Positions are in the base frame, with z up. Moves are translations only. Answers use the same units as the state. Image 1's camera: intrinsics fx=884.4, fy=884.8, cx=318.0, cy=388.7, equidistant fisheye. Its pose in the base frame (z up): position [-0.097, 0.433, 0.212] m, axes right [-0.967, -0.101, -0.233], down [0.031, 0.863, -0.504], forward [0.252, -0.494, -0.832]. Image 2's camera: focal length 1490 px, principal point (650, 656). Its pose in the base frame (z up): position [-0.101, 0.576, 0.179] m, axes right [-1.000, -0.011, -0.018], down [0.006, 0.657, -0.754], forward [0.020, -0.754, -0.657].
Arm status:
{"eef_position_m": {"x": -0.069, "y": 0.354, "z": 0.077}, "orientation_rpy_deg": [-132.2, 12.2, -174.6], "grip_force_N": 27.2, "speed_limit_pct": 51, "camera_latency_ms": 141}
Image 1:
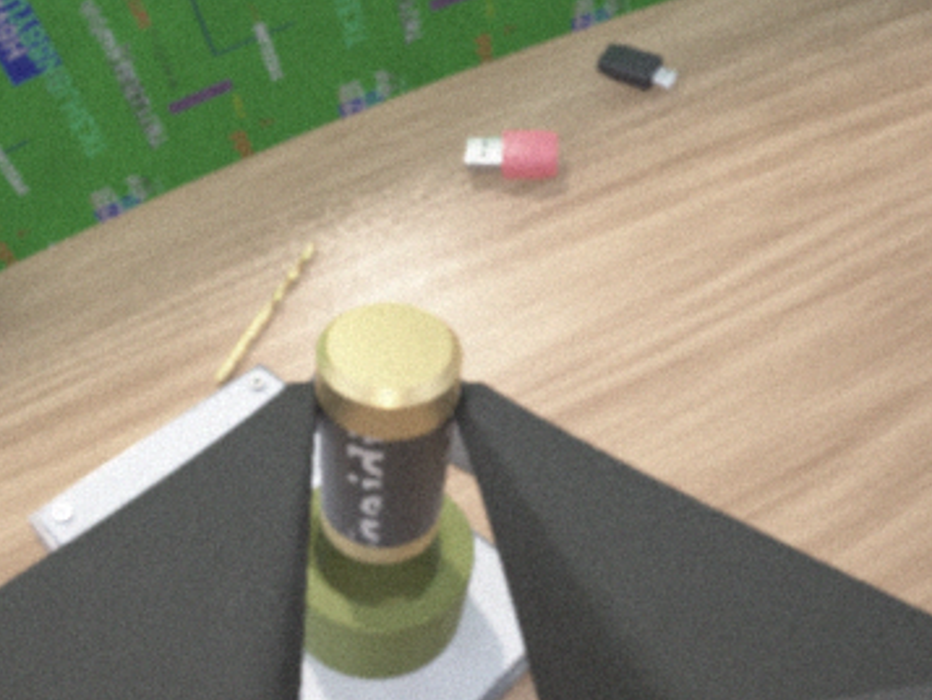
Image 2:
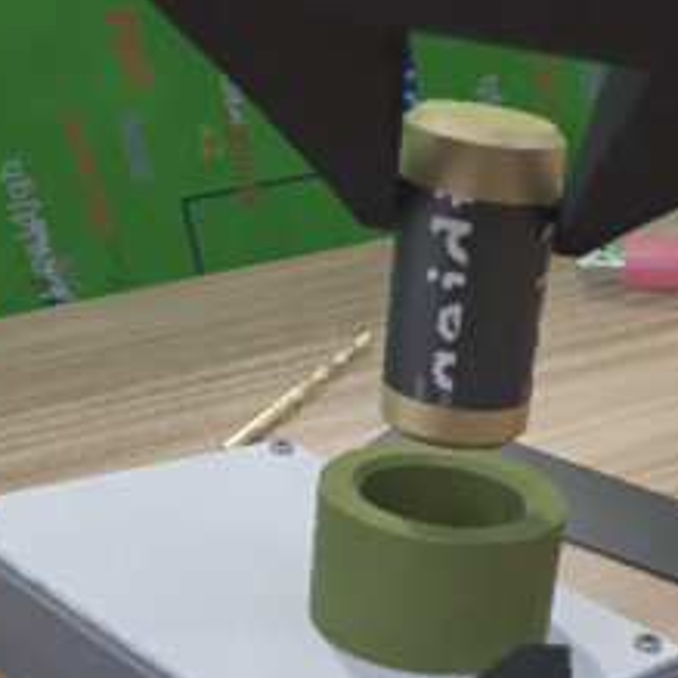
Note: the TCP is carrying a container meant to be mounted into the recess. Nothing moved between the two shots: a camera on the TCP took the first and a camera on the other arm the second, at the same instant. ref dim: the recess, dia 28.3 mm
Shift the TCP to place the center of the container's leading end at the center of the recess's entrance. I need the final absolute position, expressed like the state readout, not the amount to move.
{"x": -0.067, "y": 0.356, "z": 0.066}

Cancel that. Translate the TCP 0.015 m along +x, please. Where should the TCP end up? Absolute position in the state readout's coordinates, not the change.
{"x": -0.054, "y": 0.354, "z": 0.077}
